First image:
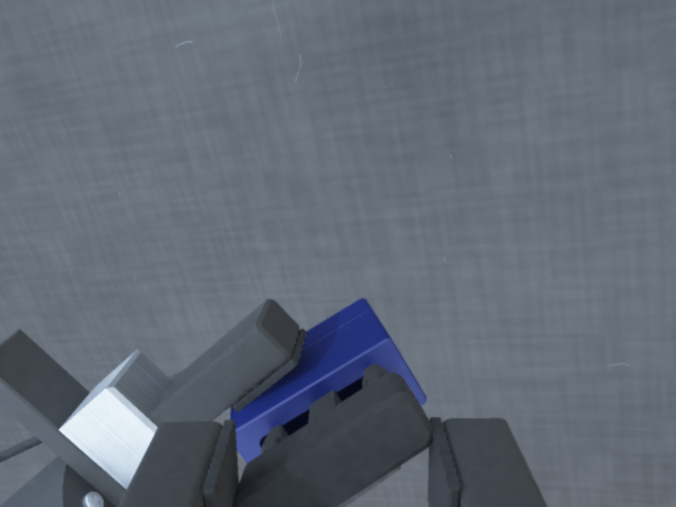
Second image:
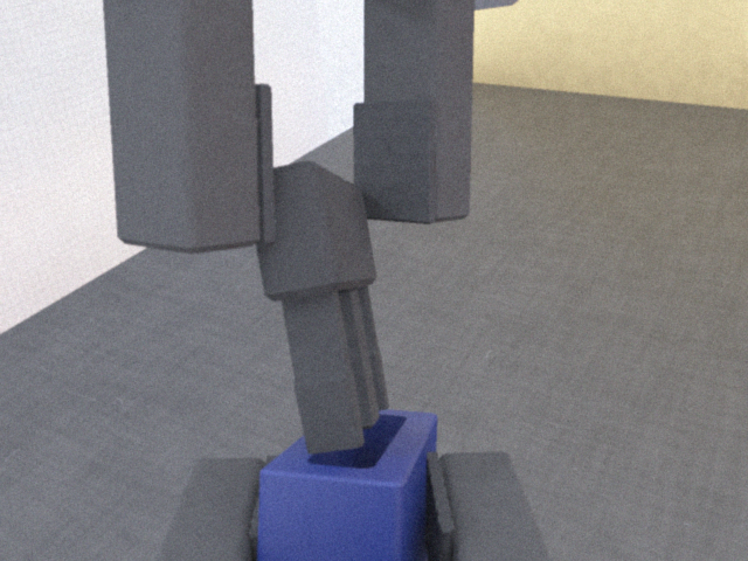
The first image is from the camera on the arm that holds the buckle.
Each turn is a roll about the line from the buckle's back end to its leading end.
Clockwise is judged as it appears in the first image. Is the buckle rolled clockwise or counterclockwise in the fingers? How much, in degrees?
counterclockwise, 32.0°

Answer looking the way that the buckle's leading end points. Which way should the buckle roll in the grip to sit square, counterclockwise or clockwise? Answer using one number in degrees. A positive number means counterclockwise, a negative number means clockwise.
-32.0

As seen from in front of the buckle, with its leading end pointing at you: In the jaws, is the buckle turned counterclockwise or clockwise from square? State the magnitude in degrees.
clockwise, 32.0°
